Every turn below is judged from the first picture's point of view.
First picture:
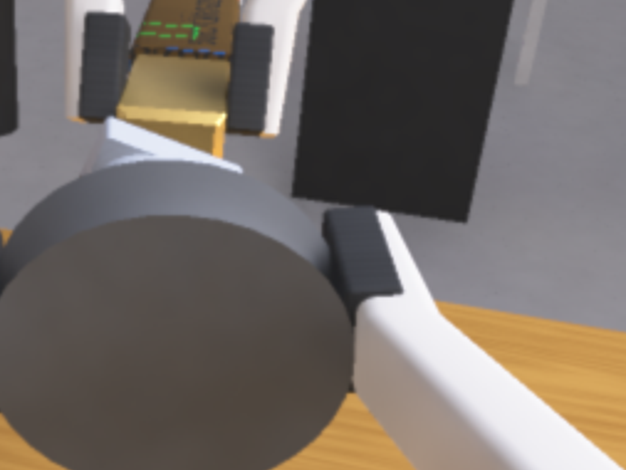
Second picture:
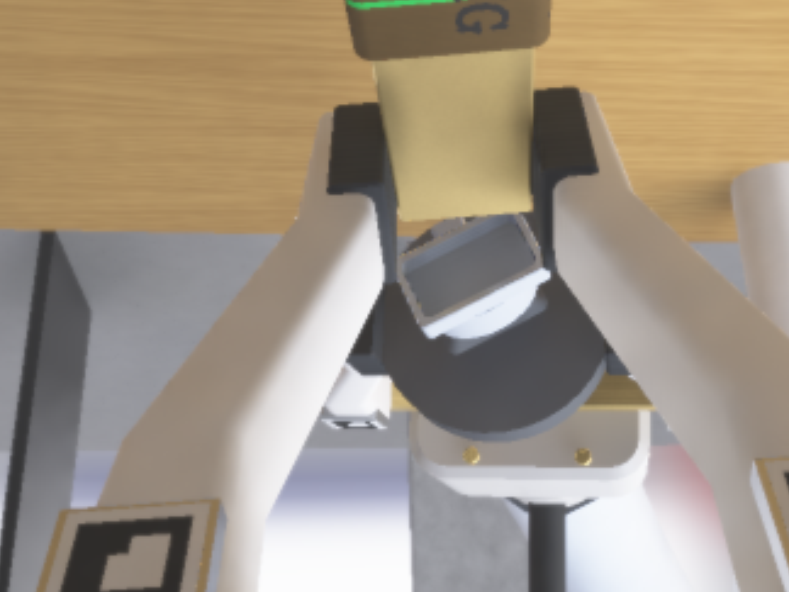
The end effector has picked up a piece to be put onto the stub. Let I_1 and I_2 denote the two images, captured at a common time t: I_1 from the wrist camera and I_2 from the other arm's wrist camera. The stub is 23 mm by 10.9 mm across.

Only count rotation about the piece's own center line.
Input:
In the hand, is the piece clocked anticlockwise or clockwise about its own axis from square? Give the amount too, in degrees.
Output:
27.0° clockwise
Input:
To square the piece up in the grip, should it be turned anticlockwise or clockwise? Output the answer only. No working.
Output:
Anticlockwise
